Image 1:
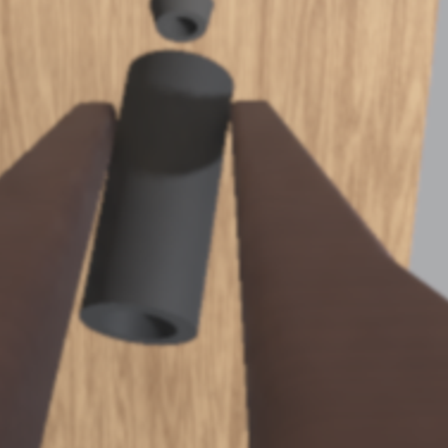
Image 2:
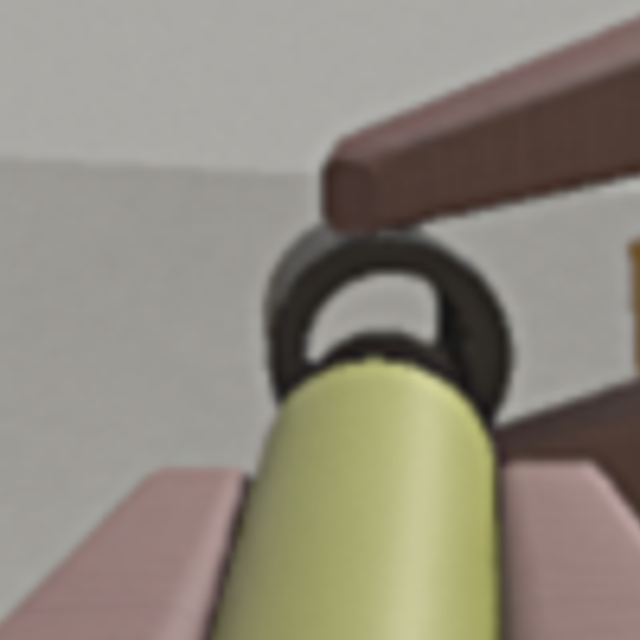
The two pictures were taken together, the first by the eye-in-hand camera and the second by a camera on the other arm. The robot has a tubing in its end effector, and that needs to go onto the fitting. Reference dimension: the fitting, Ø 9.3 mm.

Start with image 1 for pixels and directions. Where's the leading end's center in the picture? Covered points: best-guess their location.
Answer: x=181, y=78

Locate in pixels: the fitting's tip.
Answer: x=181, y=27

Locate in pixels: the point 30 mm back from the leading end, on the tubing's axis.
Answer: x=145, y=284

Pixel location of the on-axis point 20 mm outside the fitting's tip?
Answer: x=180, y=148

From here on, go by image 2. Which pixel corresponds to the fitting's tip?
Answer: x=385, y=393

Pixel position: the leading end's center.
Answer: x=391, y=357

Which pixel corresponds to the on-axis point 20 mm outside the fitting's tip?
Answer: x=394, y=317

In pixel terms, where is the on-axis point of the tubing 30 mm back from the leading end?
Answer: x=370, y=321

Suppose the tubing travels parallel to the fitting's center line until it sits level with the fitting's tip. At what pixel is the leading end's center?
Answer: x=387, y=393

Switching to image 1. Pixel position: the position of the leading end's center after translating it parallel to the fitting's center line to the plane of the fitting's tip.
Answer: x=181, y=26

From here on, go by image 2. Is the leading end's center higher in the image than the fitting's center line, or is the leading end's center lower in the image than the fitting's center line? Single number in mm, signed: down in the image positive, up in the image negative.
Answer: 0.0

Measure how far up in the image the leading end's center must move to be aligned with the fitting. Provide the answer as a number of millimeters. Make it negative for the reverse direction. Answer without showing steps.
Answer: 0.0

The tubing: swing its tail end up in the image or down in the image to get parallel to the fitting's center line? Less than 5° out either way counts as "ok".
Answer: Up

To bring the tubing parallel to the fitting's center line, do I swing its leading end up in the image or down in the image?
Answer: Down

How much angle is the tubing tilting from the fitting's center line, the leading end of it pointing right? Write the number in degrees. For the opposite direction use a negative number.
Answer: 4

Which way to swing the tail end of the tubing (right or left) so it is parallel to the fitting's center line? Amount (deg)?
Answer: Right, 4°

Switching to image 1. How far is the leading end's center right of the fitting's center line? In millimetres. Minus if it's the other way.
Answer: 0.0
